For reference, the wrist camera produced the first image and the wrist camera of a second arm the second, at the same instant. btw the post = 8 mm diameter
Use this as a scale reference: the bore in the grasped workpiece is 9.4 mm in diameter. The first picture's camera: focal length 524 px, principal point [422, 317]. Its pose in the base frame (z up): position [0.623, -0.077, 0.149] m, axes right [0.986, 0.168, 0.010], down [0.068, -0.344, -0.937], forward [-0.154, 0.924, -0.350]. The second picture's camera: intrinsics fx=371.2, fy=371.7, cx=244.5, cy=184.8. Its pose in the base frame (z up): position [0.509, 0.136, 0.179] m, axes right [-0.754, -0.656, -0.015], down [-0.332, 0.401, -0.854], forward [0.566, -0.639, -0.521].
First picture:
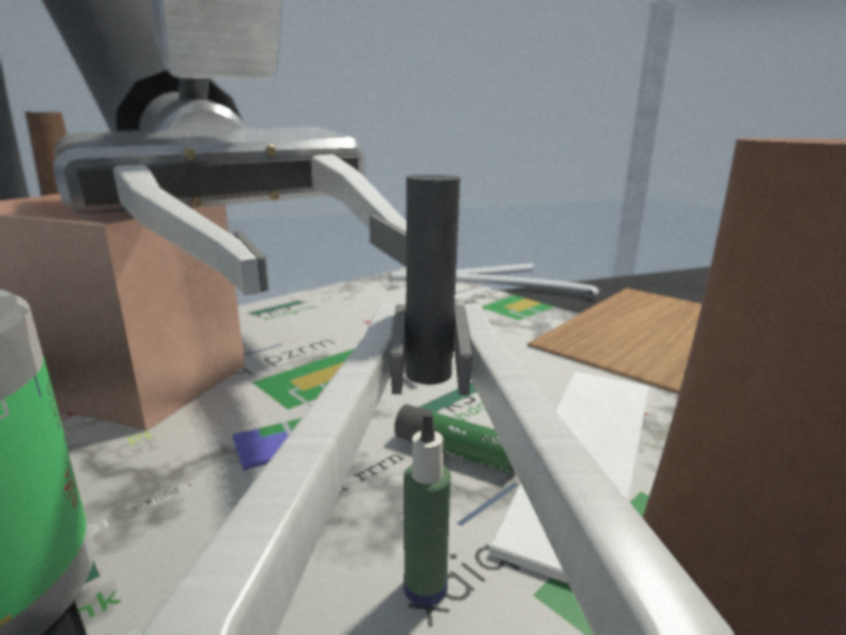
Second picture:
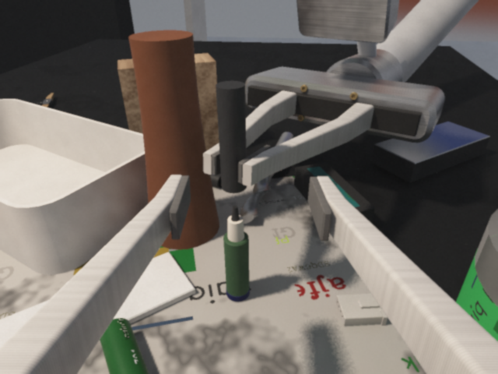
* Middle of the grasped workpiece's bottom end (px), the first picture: [428, 374]
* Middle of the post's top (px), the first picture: [428, 413]
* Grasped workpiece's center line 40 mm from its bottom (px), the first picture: [432, 204]
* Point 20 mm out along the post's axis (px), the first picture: [429, 338]
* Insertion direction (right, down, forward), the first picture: [-0.01, 0.94, 0.35]
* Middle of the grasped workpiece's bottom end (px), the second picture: [234, 187]
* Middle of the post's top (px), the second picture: [234, 206]
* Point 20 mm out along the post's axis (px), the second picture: [233, 168]
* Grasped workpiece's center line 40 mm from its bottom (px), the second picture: [230, 99]
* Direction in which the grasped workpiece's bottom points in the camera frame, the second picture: [0.02, 0.86, 0.51]
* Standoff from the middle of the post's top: 11 mm
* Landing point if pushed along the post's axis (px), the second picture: [234, 206]
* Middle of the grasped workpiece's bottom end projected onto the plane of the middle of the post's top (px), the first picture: [428, 413]
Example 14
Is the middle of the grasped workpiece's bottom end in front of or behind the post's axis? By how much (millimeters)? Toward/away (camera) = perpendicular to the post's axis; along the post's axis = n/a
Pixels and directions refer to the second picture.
0 mm
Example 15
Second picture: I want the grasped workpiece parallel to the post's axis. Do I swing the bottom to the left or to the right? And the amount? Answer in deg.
0°
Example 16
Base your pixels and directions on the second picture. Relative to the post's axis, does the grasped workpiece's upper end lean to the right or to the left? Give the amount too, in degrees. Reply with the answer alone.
0°
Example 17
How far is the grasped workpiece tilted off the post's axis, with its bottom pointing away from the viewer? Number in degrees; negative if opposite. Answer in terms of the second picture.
-1
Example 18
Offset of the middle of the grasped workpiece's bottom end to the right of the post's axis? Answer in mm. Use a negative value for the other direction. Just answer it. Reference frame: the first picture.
0
